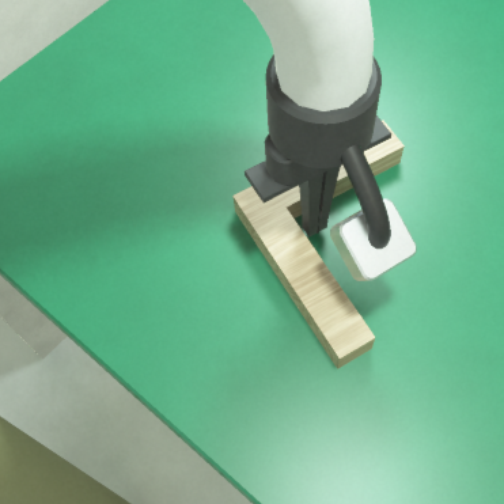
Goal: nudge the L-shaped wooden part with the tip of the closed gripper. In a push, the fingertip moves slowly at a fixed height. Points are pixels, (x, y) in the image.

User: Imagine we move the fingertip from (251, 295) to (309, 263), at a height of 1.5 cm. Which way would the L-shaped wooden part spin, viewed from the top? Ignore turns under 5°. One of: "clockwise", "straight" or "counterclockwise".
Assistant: counterclockwise
